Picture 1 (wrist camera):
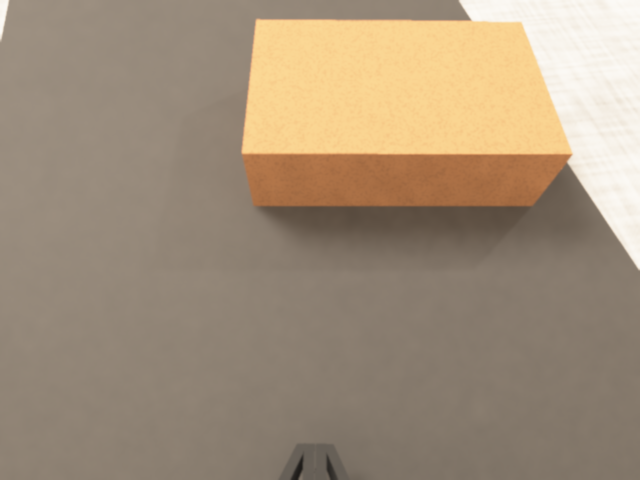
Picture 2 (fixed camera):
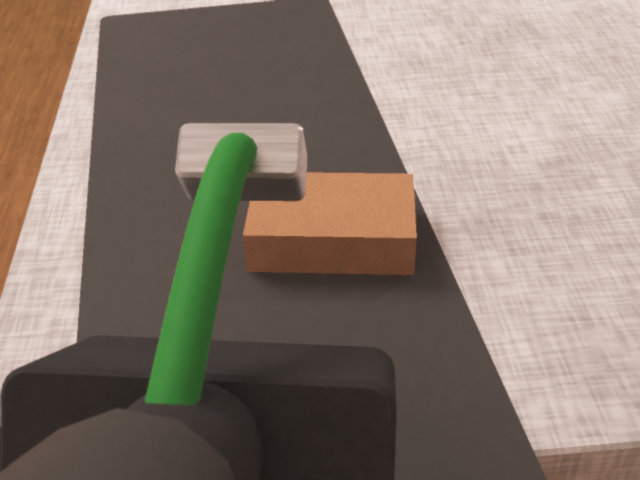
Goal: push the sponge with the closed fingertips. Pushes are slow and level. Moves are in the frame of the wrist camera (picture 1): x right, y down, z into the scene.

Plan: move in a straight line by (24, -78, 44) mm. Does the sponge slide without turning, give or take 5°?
Yes
